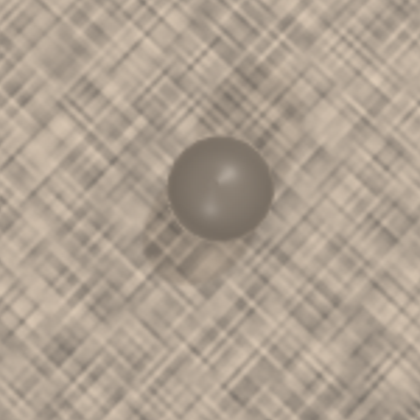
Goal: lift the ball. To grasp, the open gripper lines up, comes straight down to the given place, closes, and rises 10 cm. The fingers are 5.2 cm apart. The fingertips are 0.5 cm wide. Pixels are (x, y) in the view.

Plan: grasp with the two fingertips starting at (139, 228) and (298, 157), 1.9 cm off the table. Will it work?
Yes
